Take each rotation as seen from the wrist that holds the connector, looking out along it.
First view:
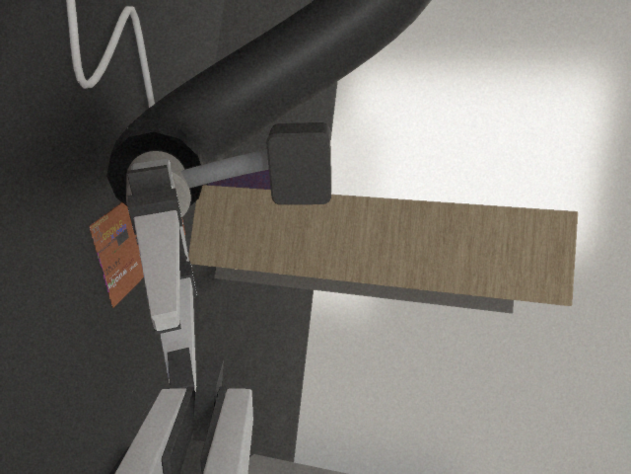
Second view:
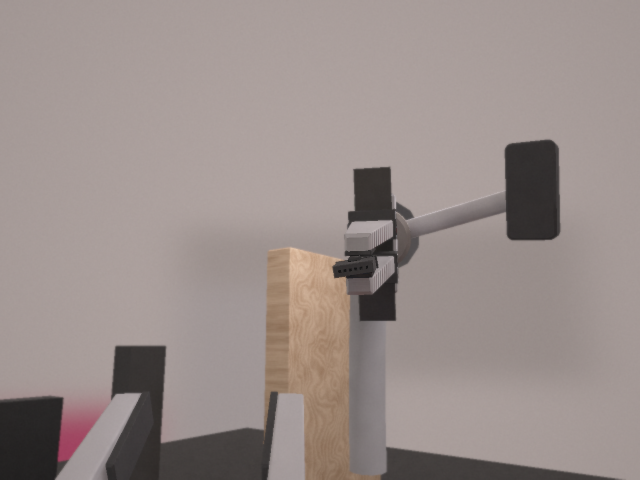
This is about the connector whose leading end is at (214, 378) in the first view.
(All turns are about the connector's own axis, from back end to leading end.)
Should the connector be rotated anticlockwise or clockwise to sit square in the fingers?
Anticlockwise
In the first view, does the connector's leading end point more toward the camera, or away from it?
Away
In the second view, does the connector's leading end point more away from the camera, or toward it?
Toward
